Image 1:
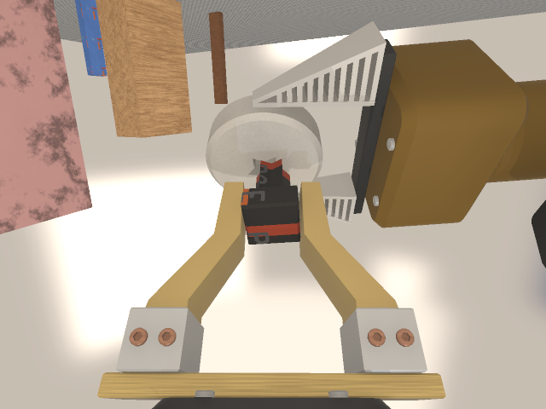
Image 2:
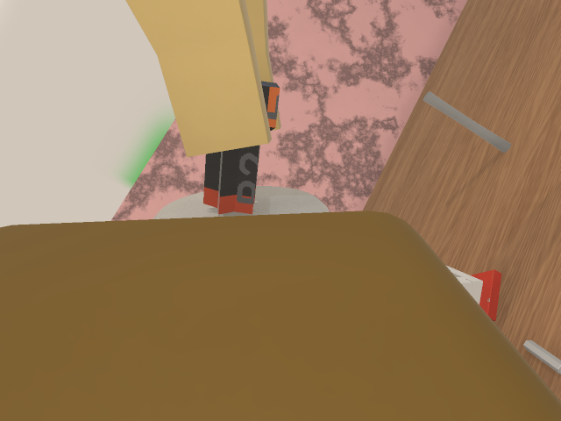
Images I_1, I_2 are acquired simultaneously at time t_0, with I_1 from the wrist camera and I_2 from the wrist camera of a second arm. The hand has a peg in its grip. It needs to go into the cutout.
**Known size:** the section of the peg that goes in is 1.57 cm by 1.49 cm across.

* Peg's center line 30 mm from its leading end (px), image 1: (272,214)
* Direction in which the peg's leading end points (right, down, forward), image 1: [0.00, -0.65, 0.76]
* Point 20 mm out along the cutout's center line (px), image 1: (264,202)
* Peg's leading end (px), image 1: (272,171)
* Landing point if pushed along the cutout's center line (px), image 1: (272,169)
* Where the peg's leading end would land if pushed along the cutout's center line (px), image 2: (231,210)
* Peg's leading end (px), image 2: (231,206)
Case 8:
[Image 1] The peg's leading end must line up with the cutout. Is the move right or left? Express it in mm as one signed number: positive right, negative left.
-3.4
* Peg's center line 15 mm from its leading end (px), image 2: (234,157)
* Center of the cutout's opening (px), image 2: (232,207)
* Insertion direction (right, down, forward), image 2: [0.04, 0.95, 0.31]
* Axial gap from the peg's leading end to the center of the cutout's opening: 1.3 mm
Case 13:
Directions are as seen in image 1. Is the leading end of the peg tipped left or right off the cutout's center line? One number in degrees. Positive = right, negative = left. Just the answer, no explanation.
0.2
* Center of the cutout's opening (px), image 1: (265,170)
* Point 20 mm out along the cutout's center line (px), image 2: (227,141)
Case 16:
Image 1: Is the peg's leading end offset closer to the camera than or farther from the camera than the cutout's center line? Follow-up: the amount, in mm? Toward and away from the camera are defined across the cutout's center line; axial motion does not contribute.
Closer, 0.3 mm
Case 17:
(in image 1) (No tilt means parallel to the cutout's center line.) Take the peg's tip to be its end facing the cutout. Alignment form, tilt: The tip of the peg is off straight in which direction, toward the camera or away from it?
The tip is off straight by 9.2° away from the camera.
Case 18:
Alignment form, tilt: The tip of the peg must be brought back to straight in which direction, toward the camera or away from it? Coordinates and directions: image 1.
The tip must be brought back 9.2° toward the camera.
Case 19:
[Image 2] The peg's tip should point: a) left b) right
b
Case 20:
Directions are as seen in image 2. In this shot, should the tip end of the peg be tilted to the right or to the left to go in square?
It should be tilted to the right.
